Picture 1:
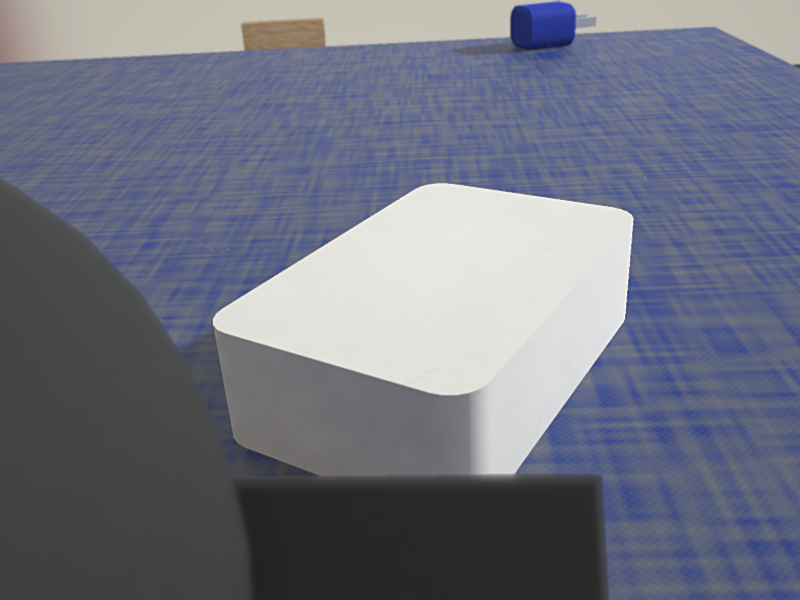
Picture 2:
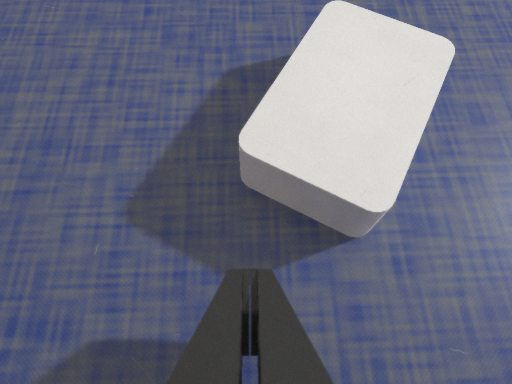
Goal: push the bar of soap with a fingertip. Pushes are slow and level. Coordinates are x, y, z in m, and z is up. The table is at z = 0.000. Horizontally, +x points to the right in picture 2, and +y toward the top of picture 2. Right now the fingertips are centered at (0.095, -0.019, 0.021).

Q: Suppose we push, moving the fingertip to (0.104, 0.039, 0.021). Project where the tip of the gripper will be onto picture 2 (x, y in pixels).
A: (274, 138)

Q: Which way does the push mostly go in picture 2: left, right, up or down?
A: up

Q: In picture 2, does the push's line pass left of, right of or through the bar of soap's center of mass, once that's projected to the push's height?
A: Left of it

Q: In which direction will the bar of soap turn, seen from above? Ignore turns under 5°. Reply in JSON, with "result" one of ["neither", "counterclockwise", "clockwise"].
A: {"result": "clockwise"}

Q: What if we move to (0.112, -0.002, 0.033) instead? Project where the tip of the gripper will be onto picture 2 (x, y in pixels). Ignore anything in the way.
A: (304, 227)

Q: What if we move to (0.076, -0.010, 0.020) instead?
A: (193, 262)
